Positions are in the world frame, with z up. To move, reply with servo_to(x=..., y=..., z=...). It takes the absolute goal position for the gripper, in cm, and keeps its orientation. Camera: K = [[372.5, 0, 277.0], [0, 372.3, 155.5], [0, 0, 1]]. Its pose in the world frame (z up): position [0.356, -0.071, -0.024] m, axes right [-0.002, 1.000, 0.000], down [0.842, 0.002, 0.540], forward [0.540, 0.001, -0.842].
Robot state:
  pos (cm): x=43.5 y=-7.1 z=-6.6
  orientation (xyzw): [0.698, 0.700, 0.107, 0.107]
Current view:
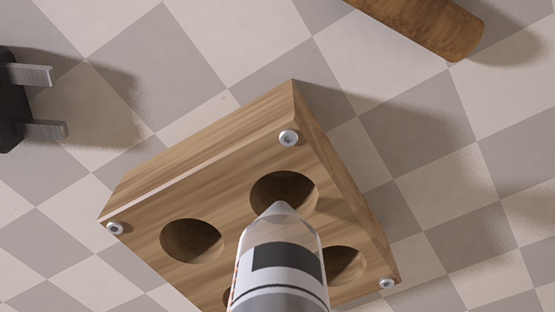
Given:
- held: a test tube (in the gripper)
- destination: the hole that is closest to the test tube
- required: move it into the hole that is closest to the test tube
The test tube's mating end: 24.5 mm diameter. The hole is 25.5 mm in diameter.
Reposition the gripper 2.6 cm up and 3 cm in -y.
servo_to(x=43.5, y=-10.1, z=-4.0)
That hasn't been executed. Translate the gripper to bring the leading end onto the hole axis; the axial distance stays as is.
servo_to(x=43.6, y=-7.0, z=-6.6)
